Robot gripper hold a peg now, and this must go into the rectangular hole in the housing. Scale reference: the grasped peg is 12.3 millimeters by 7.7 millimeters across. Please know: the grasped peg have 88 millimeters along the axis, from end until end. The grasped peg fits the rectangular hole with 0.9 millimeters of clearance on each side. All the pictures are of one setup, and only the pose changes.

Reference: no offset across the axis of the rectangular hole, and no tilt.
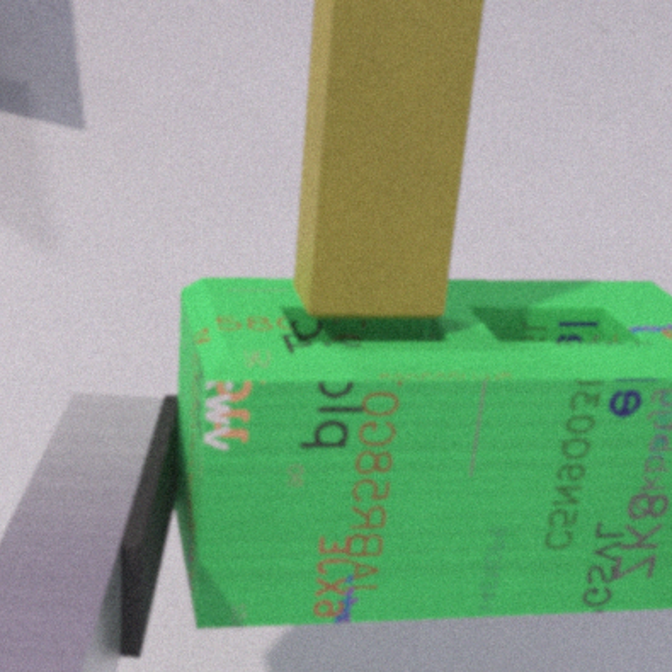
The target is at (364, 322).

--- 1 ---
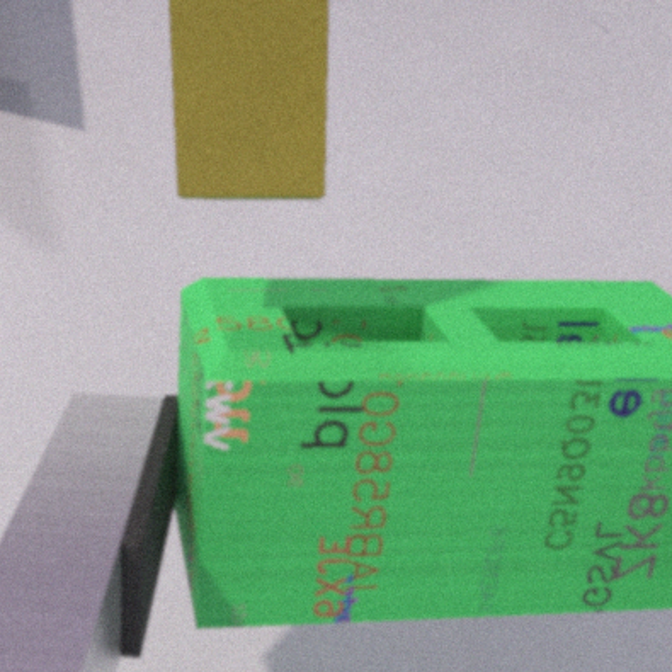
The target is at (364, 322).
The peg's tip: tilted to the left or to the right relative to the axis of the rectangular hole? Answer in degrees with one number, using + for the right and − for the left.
3
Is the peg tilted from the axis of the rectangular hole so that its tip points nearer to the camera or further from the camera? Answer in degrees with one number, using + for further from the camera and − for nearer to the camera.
5
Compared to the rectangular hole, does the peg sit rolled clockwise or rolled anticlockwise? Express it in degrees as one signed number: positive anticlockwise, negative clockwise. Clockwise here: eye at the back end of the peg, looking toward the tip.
-10
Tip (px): (252, 186)
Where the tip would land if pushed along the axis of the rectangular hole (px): (245, 323)

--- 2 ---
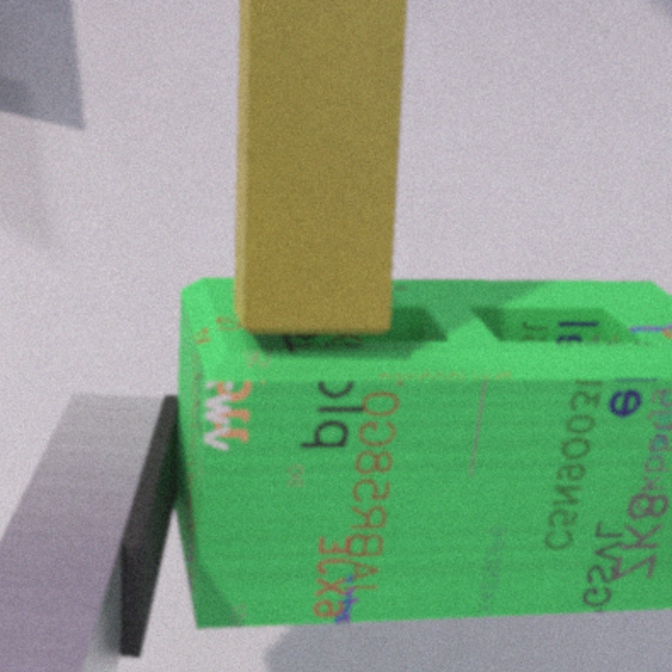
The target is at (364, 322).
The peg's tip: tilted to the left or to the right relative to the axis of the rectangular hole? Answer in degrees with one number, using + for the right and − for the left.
3
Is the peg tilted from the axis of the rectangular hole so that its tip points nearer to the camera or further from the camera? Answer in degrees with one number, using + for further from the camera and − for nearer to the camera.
-9
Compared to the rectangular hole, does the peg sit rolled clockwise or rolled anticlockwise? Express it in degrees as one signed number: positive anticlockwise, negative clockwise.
-2
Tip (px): (309, 325)
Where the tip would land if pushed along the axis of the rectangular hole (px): (307, 345)

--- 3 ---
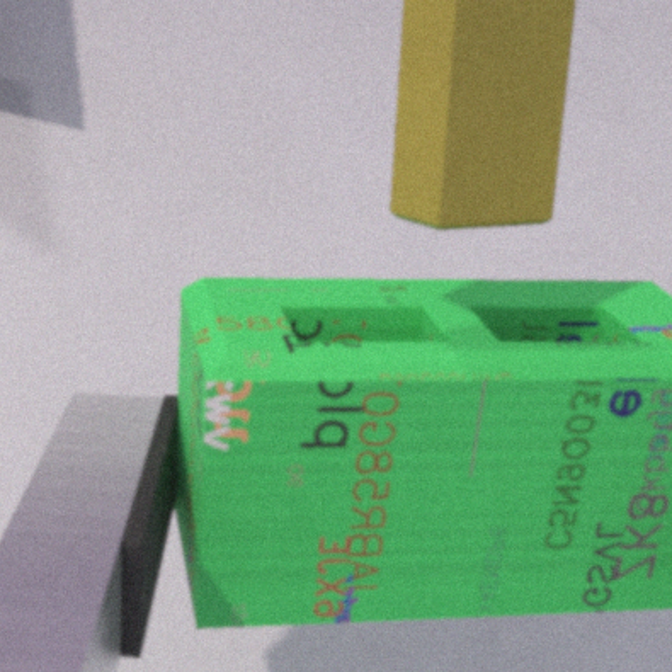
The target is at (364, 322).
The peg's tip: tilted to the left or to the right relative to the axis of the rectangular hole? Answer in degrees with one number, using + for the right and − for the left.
2
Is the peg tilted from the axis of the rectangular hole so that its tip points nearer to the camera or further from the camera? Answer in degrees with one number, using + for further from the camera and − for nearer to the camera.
-6
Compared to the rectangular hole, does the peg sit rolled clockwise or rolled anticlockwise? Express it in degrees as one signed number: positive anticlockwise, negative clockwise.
18
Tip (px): (470, 221)
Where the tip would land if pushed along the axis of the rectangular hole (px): (456, 322)
